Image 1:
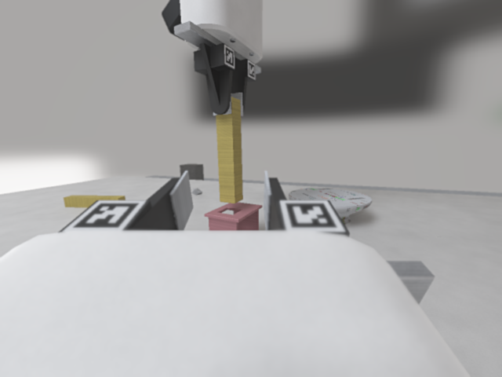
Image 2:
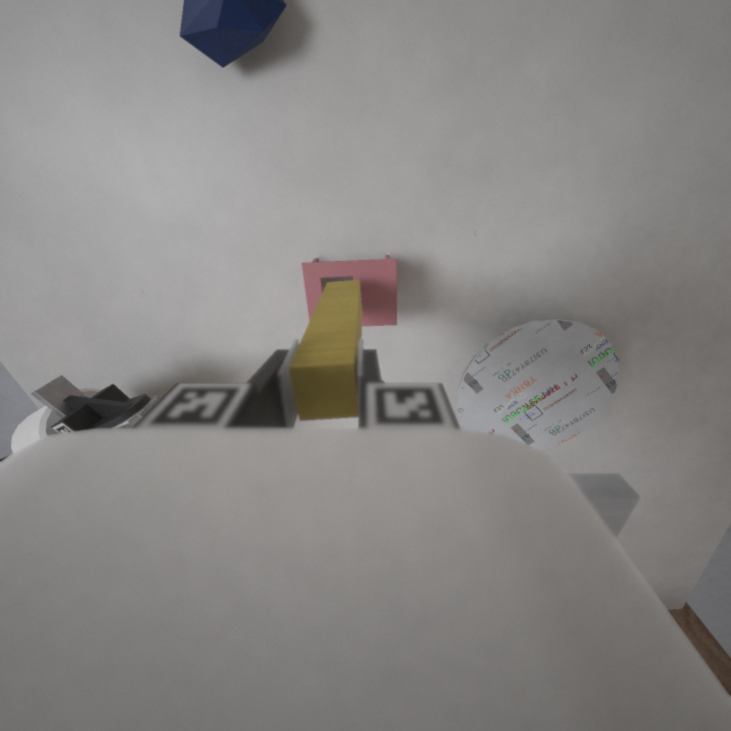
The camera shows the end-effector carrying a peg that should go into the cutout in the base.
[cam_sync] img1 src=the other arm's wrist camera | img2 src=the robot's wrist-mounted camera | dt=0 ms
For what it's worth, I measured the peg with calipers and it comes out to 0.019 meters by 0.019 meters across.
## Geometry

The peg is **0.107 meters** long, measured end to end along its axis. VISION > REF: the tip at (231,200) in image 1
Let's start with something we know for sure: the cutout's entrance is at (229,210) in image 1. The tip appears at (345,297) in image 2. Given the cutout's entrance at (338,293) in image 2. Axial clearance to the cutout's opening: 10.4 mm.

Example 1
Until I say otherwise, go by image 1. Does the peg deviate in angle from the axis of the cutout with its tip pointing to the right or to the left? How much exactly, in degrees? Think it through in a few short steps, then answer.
Tip at (231,200)
50 mm back along its center line: (230,155)
If it were straight, that would be at (230,155)
The difference has a component of 0.4 px to the left
At about 0.93 px/mm, that's 0.4 / 0.93 = 0.4 mm
Its back end leans asin(0.4 / 50) = 0° that way
So: 0 degrees
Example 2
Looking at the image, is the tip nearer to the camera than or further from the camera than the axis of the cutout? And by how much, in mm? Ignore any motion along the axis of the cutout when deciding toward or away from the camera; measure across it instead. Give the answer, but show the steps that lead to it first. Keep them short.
Image 1: tip at (231,200), cutout at (229,210)
Image 2: tip at (345,297), cutout at (338,293)
Let g be the gap along the axis, d the offset away from image 1's camera, and s the offset to the right in image 1
s ≈ 2.2 mm
In image 1 it looks 11.2 mm out along the axis: 0.95 g + 0.3 d = 11.2
In image 2 it looks 1.0 mm out along the axis: 0.28 g - 0.76 d + 0.59 s = 1.0
Solving: g = 10.4 mm, d = 4.2 mm
So: Further, 4.2 mm
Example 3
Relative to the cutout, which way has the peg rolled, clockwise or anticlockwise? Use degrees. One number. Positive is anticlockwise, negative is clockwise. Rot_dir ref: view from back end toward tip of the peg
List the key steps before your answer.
Across its tip, its midline runs from (224,200) to (239,201)
Matched to the cutout, that would run from (224,199) to (239,201)
So it's rolled about 2° anticlockwise
So: 2
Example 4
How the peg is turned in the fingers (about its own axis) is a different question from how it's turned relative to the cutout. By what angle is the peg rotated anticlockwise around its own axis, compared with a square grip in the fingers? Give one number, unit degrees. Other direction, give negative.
4
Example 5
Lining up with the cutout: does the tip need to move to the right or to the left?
Left
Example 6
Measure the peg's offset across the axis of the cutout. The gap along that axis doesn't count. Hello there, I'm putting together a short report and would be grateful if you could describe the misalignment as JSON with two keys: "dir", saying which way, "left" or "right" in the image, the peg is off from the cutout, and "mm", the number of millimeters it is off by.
{"dir": "right", "mm": 2.2}
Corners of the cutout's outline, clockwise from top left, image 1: (217,212), (227,207), (241,209), (232,214)
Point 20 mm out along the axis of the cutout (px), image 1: (229,193)
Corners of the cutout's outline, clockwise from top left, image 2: (321,278), (353,276), (355,307), (324,308)
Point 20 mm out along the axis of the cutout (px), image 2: (336,302)
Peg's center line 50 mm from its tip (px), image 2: (339,326)
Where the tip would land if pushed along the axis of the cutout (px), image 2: (346,292)
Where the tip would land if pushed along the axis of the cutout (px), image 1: (231,209)
